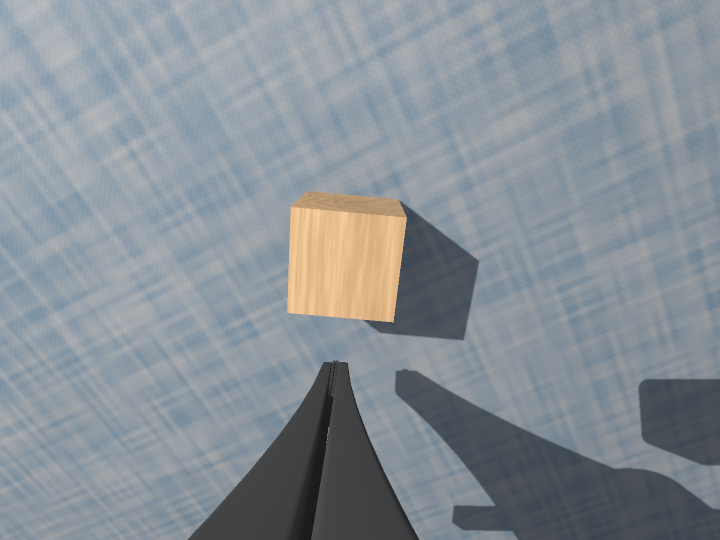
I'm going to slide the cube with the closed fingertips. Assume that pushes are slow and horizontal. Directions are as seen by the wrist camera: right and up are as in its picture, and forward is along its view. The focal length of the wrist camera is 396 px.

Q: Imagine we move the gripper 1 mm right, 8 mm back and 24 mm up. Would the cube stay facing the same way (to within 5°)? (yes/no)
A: yes

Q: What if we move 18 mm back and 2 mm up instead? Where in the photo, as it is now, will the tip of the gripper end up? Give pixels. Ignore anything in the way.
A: (332, 386)

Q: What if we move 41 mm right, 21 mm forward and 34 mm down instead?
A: (450, 452)

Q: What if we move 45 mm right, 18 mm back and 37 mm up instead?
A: (496, 256)
